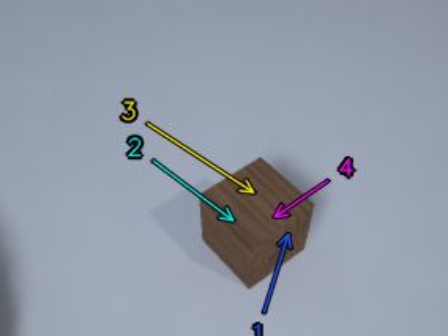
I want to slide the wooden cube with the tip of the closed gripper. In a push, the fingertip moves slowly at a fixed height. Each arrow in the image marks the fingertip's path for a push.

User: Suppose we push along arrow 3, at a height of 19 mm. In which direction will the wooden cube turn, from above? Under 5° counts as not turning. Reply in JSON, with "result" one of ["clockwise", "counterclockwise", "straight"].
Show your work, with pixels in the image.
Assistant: The push goes from (147, 123) to (253, 192).
In the image, it goes mostly right.
The center of mass is at (254, 223). Projected to the push's height, it's at (255, 212).
The push's line passes above the center of mass.
Pushing right, above the center of mass, turns it clockwise.
Answer: {"result": "clockwise"}
